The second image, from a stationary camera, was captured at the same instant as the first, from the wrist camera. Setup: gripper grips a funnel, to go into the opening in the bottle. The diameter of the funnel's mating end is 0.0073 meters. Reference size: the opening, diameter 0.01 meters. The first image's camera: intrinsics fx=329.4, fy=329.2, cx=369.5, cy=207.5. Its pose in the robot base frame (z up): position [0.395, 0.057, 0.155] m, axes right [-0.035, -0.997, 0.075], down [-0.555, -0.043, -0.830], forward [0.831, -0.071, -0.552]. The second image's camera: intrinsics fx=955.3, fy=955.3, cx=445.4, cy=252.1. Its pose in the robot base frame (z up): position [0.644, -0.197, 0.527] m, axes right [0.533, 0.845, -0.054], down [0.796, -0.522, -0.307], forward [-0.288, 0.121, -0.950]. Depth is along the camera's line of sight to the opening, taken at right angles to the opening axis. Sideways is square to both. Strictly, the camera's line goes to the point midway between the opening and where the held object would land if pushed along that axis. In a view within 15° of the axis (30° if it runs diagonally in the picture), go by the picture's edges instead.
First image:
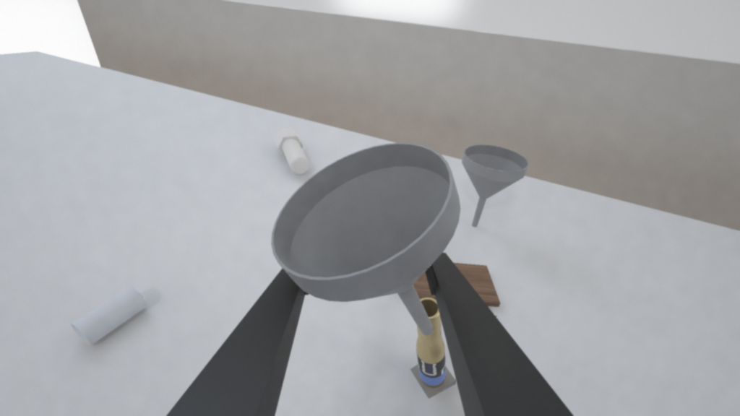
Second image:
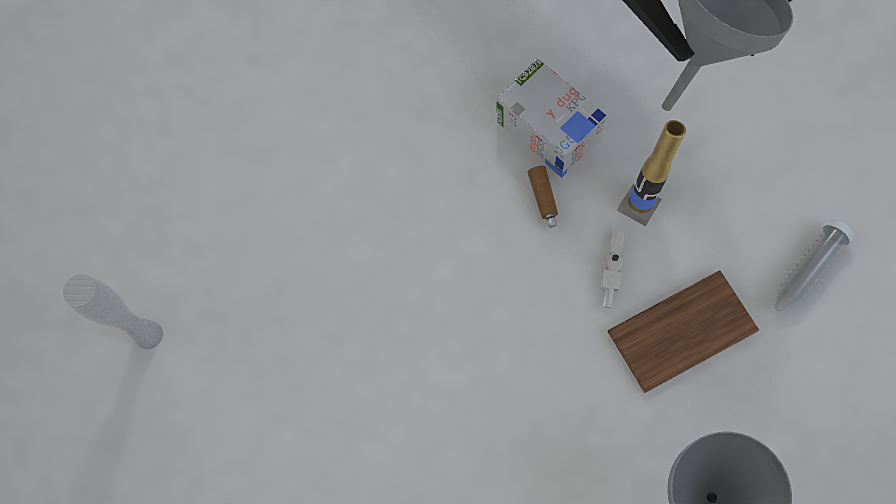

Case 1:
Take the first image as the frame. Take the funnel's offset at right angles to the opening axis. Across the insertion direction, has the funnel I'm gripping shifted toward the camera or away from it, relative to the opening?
It has shifted toward the camera.

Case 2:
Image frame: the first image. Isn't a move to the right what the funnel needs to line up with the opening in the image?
Yes

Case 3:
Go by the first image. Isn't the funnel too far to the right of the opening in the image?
No

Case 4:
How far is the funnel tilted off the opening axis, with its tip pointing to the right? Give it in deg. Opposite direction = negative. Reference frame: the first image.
+13

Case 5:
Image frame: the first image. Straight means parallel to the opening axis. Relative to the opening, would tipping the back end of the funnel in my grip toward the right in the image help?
Yes
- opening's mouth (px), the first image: [427, 308]
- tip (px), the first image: [427, 329]
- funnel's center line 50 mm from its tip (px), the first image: [390, 261]
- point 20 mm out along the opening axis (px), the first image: [425, 283]
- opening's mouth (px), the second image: [675, 128]
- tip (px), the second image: [666, 107]
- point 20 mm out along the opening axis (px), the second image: [686, 105]
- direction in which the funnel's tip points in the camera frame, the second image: [-0.28, 0.57, 0.77]
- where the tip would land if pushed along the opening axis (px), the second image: [664, 111]
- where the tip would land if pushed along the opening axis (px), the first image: [427, 332]
